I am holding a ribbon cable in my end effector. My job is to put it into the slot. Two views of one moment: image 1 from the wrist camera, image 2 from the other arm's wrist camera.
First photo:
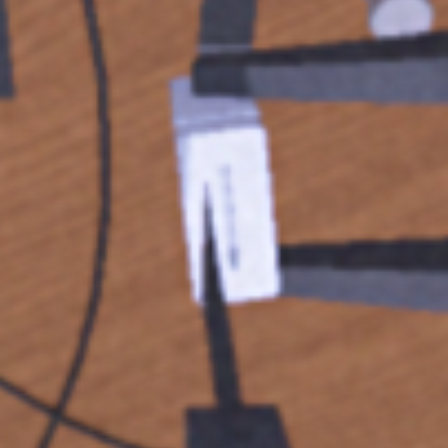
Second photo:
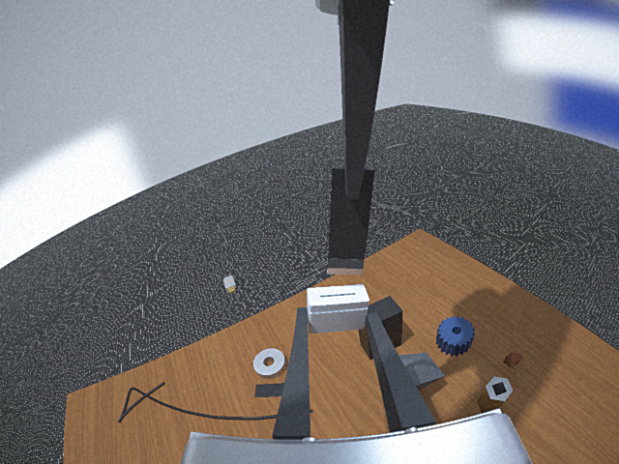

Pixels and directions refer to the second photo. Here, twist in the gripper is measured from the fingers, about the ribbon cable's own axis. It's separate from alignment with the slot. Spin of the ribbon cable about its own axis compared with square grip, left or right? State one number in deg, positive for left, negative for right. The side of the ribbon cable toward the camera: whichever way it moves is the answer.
1

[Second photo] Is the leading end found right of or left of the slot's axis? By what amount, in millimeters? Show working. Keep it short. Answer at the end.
Leading end at [344, 274], slot at [337, 294]
Gap along the axis ≈ 10.4 mm
Pushed straight in, it lands at [343, 288]
Its miss has a component of 4.6 px right
Scale that way ≈ 1.82 px/mm
Offset = 4.6 / 1.82 = 2.5 mm
Final answer: Right, 2.5 mm

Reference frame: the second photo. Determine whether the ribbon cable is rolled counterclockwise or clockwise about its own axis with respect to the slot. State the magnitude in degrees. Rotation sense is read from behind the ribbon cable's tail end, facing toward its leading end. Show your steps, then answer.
Across its leading end, its midline runs from [327, 273] to [361, 274]
Matched to the slot, that would run from [327, 275] to [361, 272]
So it's rolled about 8° clockwise
Final answer: Clockwise, 8 degrees

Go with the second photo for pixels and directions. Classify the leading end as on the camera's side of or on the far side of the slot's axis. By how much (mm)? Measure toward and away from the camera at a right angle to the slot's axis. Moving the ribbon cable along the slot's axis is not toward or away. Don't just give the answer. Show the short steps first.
The second photo: leading end at [344, 274], slot at [337, 294]
The first photo: leading end at [203, 235], slot at [229, 219]
Let g be the gap along the axis, d the offset away from the second photo's camera, and s the offset to the right in the second photo
s ≈ 2.5 mm
In the second photo it looks 11.4 mm out along the axis: 0.74 g + 0.67 d - 0.01 s = 11.4
In the first photo it looks -4.5 mm across the axis (right is positive): -0.95 d + 0.31 s = -4.5
Solving: g = 10.4 mm, d = 5.6 mm
Final answer: Far side, 5.6 mm
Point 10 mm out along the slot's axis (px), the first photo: [235, 250]
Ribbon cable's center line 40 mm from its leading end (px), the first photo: [226, 390]
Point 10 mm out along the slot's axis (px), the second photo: [339, 280]
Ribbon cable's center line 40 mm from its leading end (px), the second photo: [350, 205]
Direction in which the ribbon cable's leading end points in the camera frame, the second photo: [-0.01, 0.86, 0.50]
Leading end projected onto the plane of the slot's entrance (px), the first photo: [198, 202]

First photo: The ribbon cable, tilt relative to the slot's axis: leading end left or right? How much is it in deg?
0 degrees
